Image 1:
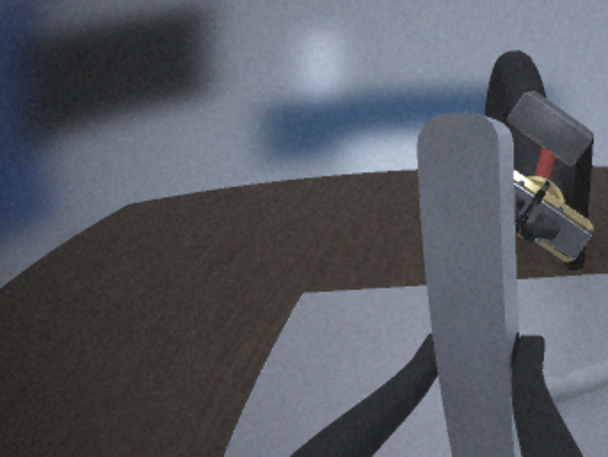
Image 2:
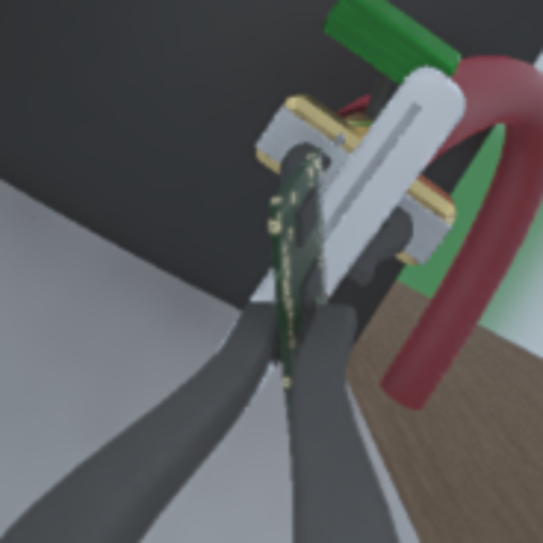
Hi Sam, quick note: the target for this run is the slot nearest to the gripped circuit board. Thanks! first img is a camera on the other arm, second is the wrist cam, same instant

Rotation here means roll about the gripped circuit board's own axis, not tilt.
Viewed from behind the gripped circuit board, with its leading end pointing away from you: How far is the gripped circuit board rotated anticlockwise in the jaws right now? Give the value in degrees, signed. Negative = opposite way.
0.1
